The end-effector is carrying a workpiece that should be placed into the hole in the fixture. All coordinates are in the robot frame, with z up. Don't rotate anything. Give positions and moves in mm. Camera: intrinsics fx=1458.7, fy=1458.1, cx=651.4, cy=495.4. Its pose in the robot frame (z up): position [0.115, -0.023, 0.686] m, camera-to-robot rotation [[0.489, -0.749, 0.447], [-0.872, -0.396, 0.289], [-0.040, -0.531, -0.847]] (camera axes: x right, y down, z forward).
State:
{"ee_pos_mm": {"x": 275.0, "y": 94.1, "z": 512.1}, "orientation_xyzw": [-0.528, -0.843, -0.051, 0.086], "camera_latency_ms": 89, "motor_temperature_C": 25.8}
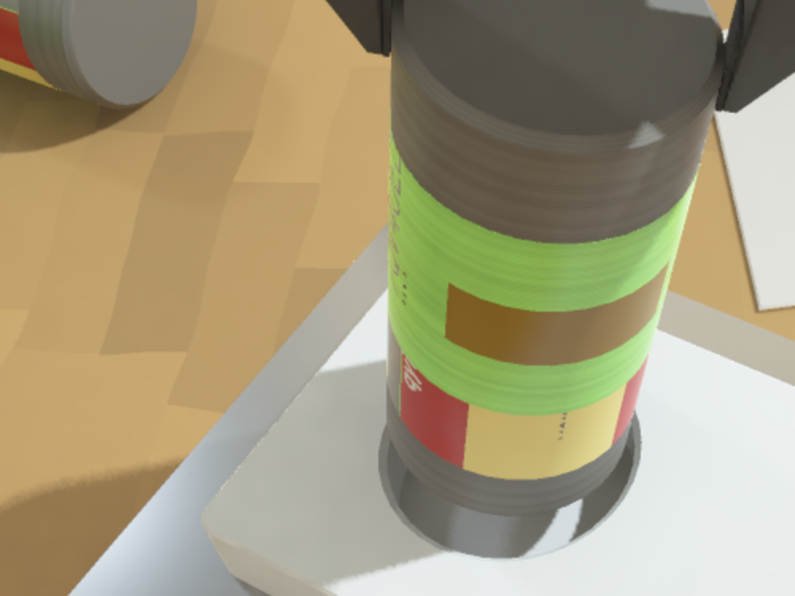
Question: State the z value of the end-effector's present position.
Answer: 512.1
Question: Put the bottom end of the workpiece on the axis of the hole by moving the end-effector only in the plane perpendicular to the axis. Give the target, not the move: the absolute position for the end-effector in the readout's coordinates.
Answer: {"x": 270.8, "y": 91.8, "z": 512.1}
